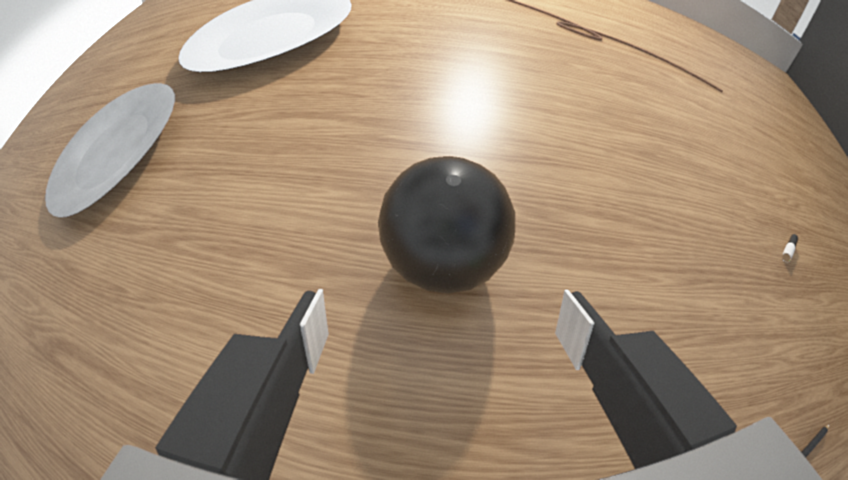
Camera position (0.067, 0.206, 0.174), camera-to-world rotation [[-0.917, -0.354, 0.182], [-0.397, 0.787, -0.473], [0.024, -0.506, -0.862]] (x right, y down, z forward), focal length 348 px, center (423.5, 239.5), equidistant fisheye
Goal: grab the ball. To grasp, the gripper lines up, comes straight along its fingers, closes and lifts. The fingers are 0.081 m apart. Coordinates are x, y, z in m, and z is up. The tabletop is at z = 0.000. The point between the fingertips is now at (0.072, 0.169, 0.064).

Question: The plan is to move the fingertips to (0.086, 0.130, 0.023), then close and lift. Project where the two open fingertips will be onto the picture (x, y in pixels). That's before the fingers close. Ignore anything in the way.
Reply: (360, 258) and (522, 259)

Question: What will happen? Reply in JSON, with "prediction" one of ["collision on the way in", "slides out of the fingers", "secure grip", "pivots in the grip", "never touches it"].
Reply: {"prediction": "secure grip"}

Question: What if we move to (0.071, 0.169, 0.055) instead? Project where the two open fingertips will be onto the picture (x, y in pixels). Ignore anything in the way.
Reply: (335, 322) and (554, 321)

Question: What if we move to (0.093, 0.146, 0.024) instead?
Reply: (332, 279) and (501, 280)

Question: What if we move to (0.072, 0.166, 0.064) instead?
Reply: (329, 305) and (561, 305)

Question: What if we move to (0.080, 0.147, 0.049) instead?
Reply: (345, 268) and (542, 269)

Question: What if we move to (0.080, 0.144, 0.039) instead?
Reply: (352, 274) and (537, 274)

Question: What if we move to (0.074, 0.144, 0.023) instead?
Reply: (368, 292) and (537, 292)

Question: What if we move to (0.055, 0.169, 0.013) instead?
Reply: (383, 361) and (552, 357)

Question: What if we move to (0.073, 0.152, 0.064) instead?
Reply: (347, 268) and (566, 269)
